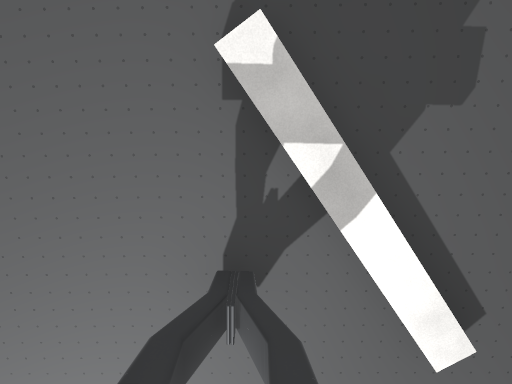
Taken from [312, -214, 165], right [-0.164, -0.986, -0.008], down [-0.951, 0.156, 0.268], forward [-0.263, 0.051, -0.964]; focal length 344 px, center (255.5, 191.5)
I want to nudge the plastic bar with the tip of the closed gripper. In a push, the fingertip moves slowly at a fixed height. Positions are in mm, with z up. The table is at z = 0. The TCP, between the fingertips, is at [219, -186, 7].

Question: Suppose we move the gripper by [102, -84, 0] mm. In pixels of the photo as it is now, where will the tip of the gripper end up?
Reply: [385, 51]

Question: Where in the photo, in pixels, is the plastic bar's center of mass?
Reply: [357, 212]

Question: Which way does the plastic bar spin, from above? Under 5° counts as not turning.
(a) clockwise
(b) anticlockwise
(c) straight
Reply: a

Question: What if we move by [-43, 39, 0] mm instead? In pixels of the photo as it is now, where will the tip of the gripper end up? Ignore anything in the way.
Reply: [179, 365]
